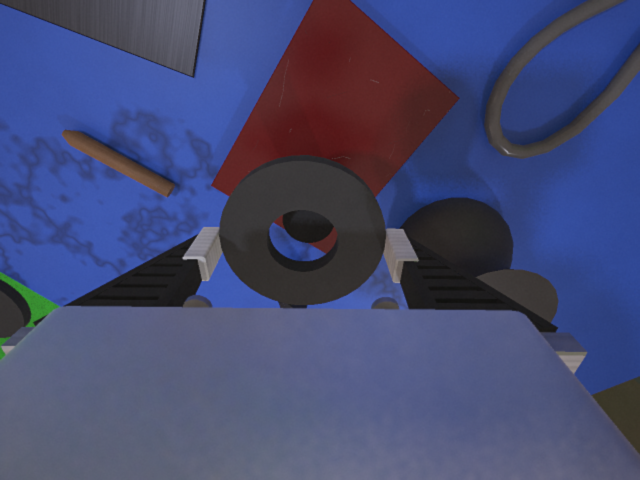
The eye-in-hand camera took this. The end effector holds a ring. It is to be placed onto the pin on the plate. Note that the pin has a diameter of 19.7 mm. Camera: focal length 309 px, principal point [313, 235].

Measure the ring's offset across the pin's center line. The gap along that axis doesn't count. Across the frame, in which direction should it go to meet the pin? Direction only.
right
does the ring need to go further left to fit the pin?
no
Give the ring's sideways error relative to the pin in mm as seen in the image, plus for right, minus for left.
-2 mm
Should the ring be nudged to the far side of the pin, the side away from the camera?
No
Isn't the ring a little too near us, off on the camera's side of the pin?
No
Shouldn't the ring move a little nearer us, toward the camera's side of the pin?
Yes
